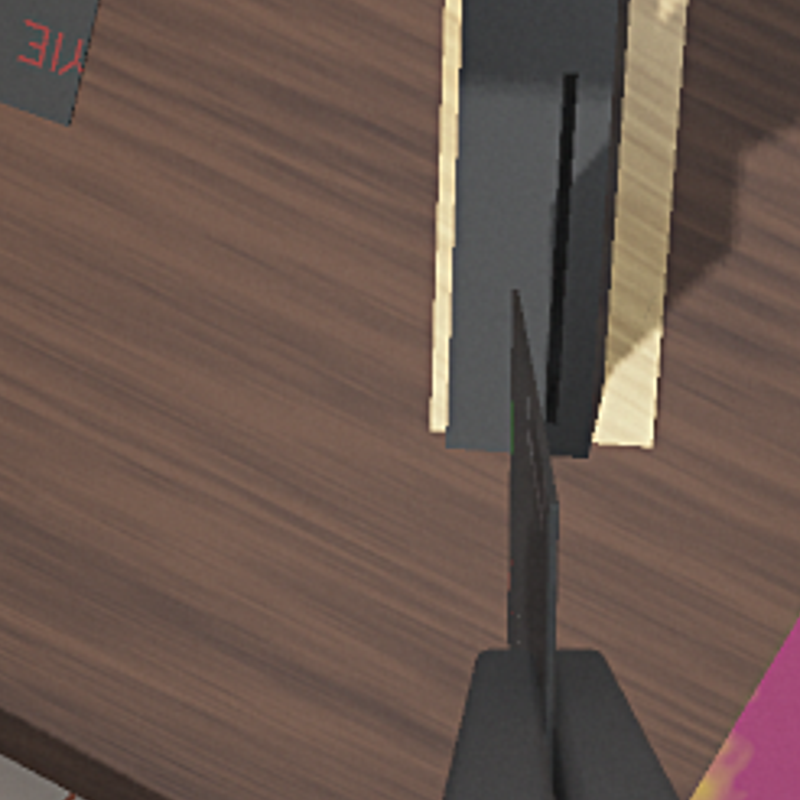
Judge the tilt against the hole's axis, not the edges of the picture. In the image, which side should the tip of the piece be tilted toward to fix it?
Right
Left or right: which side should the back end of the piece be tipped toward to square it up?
Left
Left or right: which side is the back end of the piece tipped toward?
Right
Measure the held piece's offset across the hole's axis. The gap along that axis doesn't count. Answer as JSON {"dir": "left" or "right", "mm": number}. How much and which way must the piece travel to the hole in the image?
{"dir": "right", "mm": 4.5}
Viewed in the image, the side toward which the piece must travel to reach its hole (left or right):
Right
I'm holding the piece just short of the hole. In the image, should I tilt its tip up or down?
Down
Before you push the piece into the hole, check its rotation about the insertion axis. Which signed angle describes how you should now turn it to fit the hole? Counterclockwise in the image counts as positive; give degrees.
-2°
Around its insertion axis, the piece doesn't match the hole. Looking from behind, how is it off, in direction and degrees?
Counter-clockwise by 2°
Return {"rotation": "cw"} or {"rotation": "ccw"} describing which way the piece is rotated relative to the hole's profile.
{"rotation": "ccw"}
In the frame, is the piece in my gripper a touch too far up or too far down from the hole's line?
down
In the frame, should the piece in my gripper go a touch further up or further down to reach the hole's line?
up
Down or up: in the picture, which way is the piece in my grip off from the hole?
down
